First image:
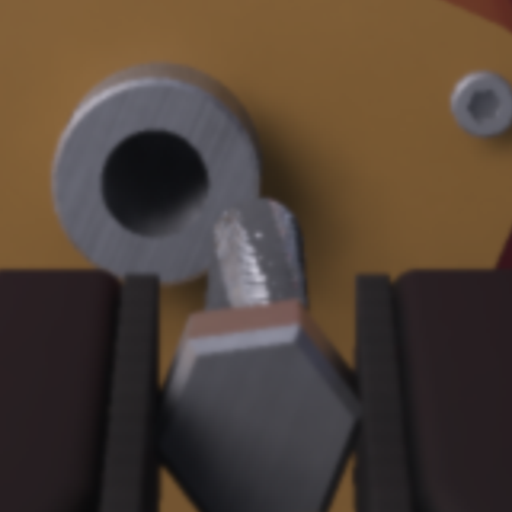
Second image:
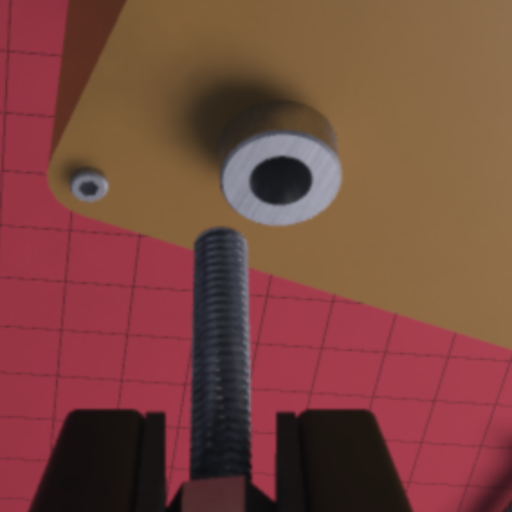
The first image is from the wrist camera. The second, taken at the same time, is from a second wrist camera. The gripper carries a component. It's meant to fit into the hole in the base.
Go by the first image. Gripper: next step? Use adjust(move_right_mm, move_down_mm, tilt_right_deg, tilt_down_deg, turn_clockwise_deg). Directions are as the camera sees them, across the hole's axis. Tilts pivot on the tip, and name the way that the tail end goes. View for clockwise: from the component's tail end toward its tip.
adjust(-7.5, -1.0, -2, 1, 0)
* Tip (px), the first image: (257, 242)
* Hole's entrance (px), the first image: (154, 183)
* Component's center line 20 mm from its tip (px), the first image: (257, 324)
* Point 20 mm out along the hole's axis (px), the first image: (131, 258)
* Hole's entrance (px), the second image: (280, 181)
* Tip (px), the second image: (220, 244)
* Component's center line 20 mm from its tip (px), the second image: (220, 386)
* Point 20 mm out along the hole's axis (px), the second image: (293, 302)
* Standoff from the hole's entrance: 12 mm
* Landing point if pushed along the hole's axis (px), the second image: (217, 175)
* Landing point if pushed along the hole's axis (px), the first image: (262, 198)
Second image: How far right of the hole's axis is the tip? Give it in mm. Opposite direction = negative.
-7
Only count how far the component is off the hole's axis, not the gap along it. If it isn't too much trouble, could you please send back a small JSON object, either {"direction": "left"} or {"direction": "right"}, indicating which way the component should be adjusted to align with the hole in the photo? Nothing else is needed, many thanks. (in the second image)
{"direction": "right"}
